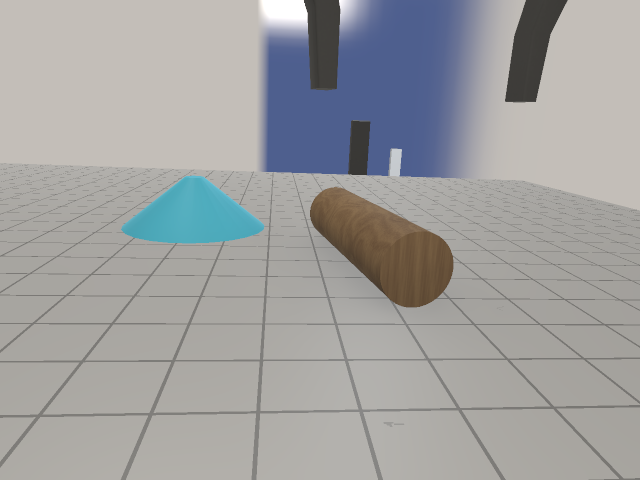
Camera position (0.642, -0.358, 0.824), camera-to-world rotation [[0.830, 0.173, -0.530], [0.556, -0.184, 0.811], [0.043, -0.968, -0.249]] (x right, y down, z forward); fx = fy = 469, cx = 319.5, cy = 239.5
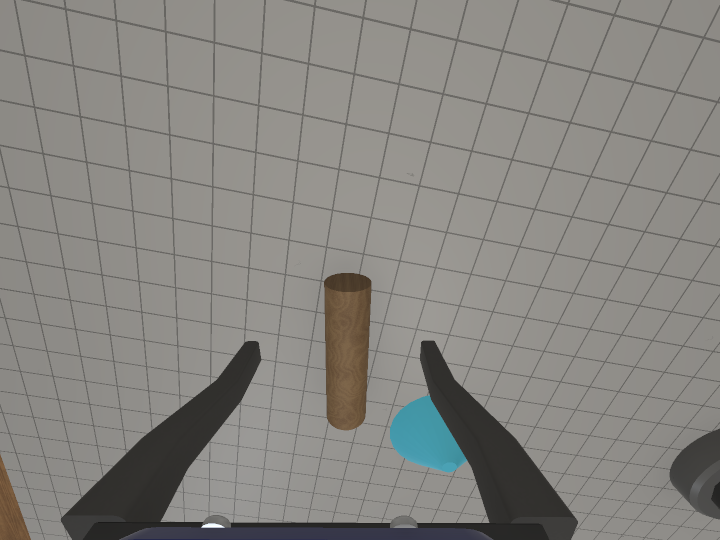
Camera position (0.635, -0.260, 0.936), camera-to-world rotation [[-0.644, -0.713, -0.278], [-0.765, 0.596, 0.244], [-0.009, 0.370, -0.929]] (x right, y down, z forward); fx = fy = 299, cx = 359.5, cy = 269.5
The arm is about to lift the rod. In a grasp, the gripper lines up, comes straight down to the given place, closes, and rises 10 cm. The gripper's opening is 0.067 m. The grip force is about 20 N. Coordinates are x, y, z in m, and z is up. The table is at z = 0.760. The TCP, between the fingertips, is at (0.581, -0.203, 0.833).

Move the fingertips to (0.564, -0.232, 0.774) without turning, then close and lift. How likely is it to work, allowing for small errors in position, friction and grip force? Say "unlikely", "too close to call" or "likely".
unlikely

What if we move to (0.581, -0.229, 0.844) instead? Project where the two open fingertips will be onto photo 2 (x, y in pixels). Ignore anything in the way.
(299, 332) and (485, 332)

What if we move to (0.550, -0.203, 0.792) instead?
(322, 342) and (440, 341)

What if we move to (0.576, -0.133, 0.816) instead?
(188, 408) and (314, 407)

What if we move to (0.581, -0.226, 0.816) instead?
(306, 301) and (454, 301)

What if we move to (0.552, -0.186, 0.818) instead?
(288, 387) and (421, 387)

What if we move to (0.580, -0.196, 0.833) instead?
(251, 363) and (409, 363)

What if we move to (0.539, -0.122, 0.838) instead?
(209, 495) and (341, 496)
